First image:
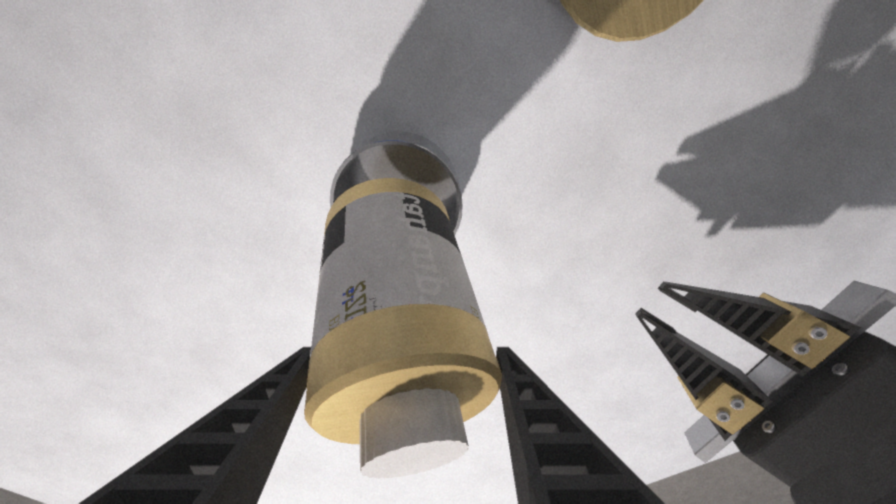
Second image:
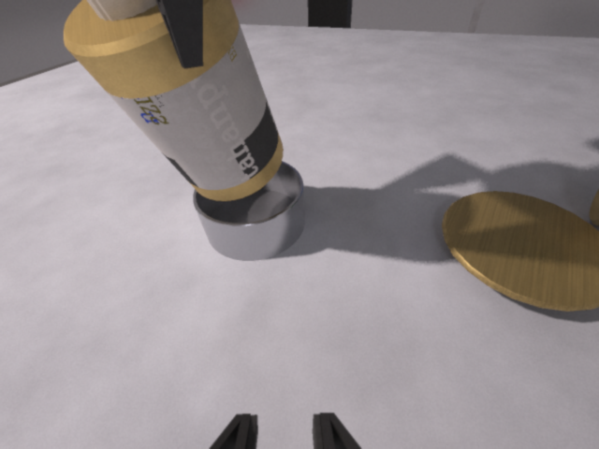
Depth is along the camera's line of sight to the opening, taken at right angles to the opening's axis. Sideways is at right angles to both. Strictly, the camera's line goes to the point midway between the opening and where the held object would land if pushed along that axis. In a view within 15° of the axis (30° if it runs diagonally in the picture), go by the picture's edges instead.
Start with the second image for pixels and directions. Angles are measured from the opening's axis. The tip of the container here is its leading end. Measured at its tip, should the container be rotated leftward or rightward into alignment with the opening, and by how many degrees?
Leftward, 13°

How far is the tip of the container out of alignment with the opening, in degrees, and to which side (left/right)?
13 degrees, right

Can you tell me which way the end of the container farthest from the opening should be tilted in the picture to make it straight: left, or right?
Right

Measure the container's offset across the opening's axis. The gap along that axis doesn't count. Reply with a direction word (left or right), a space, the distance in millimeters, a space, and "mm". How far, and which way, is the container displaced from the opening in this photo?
left 3.2 mm

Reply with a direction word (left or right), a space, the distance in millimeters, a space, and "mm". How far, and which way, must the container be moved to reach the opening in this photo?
right 3.2 mm

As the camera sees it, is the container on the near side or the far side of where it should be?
the far side

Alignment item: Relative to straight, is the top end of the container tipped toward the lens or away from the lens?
The top end is tipped 14° toward the lens.

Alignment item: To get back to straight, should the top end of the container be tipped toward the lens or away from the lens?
The top end should be tipped 14° away from the lens.

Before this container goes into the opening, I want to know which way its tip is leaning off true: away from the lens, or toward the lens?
Away from the lens
